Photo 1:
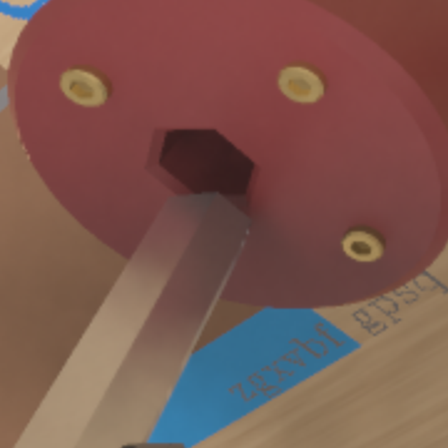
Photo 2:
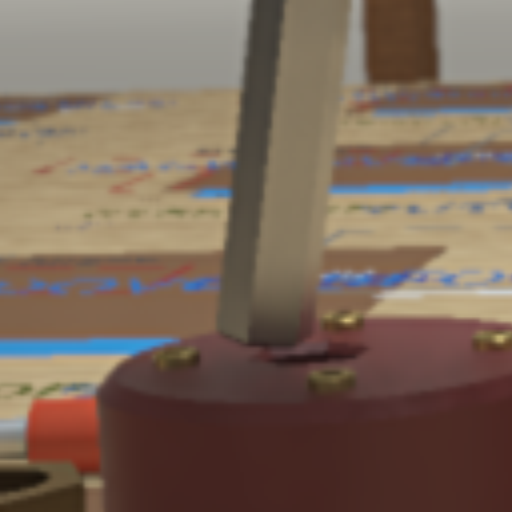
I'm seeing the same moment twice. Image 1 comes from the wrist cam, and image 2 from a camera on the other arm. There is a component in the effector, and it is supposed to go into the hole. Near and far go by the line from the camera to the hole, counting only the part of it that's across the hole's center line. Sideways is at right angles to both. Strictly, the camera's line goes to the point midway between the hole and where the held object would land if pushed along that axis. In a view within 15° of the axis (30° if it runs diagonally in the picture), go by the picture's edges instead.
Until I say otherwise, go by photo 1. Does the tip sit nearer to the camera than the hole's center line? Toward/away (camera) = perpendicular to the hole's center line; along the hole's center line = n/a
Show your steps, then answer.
Photo 1: tip at (207, 222), hole at (202, 168)
Photo 2: tip at (264, 337), hole at (309, 353)
Let g be the gap along the axis, d the offset away from photo 1's camera, and s the offset to the right in photo 1
s ≈ 3.6 mm
In photo 1 it looks 4.6 mm out along the axis: 0.74 g + 0.67 d - 0.01 s = 4.6
In photo 2 it looks -4.3 mm across the axis (right is positive): -1.0 d - 0.04 s = -4.3
Solving: g = 2.5 mm, d = 4.2 mm
=> no

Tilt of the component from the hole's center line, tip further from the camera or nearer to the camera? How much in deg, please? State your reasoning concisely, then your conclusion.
If it were straight, the component would be seen about 50° from end-on
It's seen about 41° from end-on
Its back end leans 50 - 41 = 9° nearer to the camera, so its tip points further from the camera
=> further, 9°

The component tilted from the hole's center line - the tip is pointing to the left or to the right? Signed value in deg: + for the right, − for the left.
-4
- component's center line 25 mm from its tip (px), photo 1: (115, 388)
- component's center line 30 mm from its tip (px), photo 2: (298, 34)
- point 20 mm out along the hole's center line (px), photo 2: (298, 152)
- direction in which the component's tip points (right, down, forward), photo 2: [-0.14, 0.98, 0.17]
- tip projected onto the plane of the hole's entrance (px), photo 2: (265, 362)
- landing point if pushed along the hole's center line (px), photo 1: (218, 207)

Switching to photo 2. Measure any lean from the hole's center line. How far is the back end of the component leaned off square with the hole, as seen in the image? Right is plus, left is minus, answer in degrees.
9°

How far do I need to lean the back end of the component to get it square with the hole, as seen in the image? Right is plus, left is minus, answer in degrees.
-9°

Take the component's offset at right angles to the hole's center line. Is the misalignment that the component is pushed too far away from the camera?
No

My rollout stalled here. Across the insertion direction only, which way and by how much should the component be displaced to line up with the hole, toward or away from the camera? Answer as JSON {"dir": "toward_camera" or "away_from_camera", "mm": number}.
{"dir": "away_from_camera", "mm": 3.4}
